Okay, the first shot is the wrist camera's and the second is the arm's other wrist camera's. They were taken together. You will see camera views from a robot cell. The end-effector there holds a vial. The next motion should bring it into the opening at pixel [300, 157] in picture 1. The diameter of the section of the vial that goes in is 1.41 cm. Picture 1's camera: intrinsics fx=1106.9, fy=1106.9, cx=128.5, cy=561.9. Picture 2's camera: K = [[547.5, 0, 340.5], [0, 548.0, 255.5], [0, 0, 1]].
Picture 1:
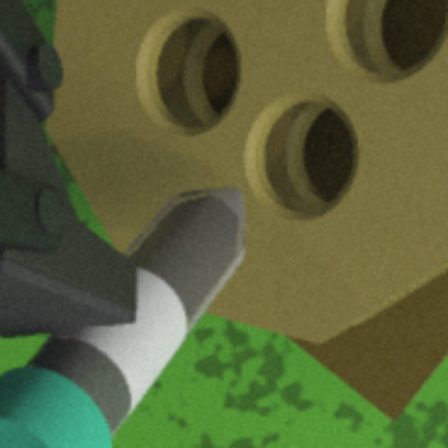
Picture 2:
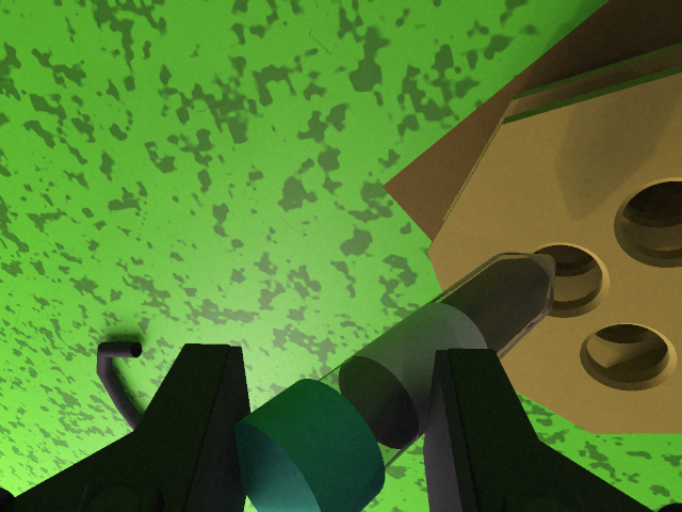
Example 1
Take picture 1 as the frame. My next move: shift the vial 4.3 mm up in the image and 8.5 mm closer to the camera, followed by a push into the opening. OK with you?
Not yet. Tilt the vial's tail end 22 degrees up in the image, pivoting on its leading end. Then make that move, and slide it straight in.
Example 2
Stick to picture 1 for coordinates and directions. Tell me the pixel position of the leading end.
(232, 196)
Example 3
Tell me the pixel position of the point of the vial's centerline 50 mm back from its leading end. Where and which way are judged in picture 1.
(89, 375)
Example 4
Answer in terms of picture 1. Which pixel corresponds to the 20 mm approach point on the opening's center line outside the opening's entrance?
(247, 163)
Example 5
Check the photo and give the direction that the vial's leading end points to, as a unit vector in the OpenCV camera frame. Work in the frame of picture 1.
[0.43, -0.66, 0.62]
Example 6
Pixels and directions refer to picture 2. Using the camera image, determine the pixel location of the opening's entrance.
(560, 281)
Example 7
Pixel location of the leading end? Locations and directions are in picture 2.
(546, 262)
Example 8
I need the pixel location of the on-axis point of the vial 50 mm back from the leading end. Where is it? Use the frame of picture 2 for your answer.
(387, 393)
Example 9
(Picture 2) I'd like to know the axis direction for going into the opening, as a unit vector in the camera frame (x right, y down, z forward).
[0.36, -0.50, 0.79]
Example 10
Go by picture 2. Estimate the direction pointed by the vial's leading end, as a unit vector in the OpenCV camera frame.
[0.68, -0.36, 0.64]
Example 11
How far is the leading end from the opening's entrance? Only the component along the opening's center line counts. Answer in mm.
8.0 mm
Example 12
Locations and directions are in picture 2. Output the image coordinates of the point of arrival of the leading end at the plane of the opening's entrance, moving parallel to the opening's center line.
(549, 243)
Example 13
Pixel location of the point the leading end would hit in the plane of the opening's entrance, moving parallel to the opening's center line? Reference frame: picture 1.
(253, 193)
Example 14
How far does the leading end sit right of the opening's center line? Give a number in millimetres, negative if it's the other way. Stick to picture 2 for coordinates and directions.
-2.9
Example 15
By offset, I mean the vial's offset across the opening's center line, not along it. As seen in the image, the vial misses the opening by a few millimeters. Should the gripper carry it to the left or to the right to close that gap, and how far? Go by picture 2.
To the right, 2.9 mm
